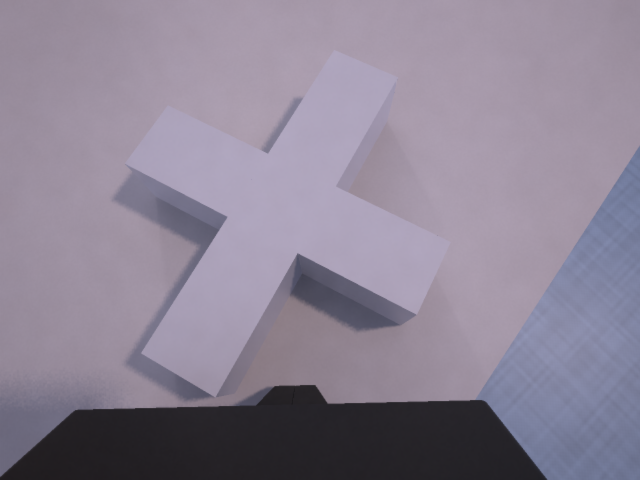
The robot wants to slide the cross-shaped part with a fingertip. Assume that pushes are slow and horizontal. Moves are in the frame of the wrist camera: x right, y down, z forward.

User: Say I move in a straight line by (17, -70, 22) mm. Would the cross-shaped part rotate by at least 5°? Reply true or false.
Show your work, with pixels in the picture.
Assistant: The push goes from (295, 391) to (341, 193).
In the picture, it goes mostly up.
The center of mass is at (285, 216). Projected to the push's height, it's at (288, 225).
The push's line passes right of the center of mass.
Pushing up, right of the center of mass, turns it counterclockwise.
Answer: true

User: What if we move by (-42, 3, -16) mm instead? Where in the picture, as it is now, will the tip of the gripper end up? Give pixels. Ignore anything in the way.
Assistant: (153, 420)
